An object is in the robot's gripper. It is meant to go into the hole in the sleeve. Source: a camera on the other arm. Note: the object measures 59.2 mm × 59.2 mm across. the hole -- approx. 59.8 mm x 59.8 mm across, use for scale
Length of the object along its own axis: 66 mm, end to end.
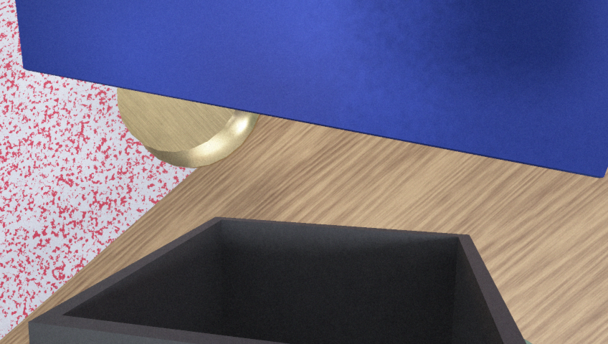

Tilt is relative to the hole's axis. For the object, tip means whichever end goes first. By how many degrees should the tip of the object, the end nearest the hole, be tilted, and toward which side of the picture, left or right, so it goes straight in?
5.7° to the right
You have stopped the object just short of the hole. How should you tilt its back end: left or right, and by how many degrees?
Left, 5.7°
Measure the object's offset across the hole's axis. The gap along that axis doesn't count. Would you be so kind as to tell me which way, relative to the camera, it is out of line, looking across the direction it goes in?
Toward the camera
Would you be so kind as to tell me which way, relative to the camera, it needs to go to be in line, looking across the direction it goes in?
Away from the camera
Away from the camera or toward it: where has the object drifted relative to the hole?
Toward it
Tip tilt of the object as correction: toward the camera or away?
As correction, the tip should be tilted 14.5° toward the camera.
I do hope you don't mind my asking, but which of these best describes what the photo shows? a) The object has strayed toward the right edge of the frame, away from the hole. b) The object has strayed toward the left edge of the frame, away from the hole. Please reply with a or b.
a
